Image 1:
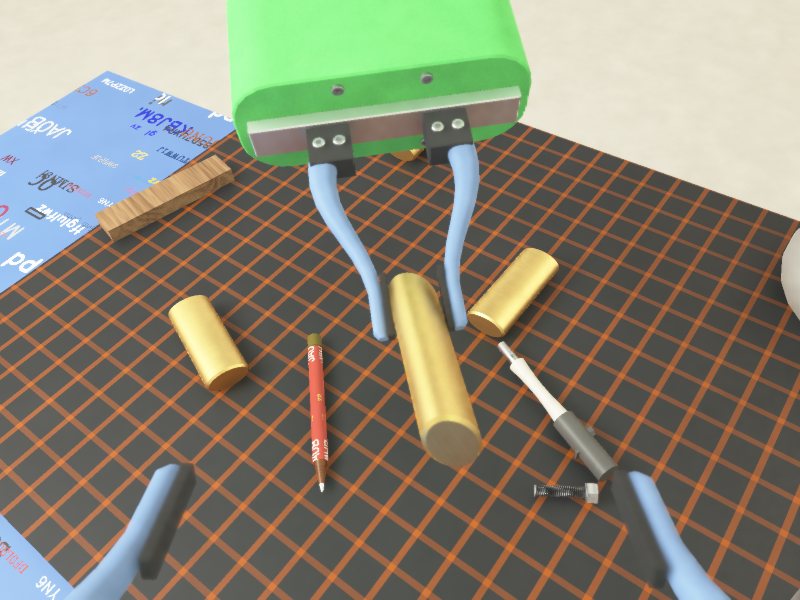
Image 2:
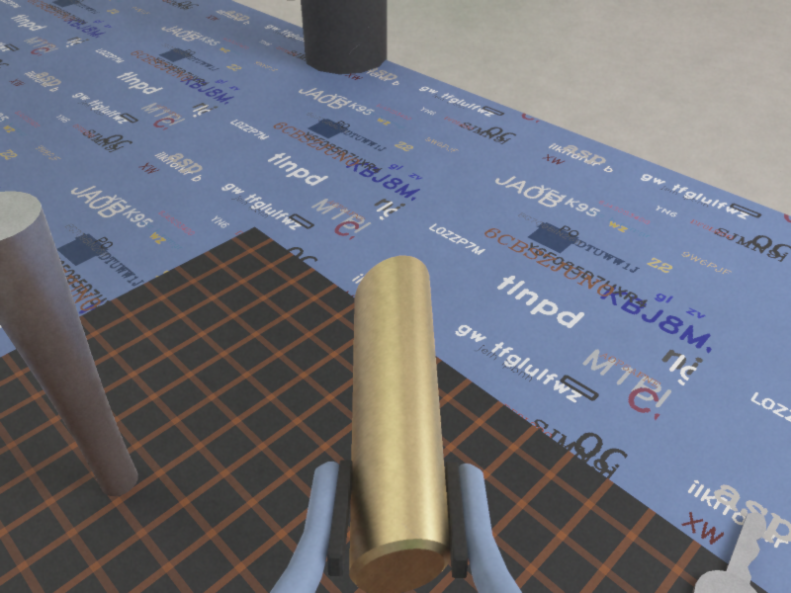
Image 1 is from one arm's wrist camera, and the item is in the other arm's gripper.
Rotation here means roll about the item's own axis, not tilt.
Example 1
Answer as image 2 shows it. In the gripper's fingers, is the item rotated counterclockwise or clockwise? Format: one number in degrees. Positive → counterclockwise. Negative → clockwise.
-20

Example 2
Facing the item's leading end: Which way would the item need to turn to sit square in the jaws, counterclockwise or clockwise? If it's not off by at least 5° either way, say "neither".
Clockwise
